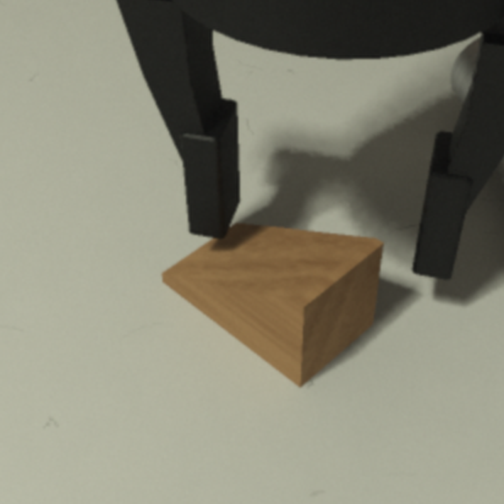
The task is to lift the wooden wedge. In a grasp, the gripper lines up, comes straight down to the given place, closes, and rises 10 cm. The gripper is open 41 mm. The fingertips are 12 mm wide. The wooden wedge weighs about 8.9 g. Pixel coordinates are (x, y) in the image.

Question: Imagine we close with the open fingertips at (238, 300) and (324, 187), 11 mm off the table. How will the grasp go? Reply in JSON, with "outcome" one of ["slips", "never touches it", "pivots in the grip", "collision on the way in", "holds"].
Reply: {"outcome": "collision on the way in"}
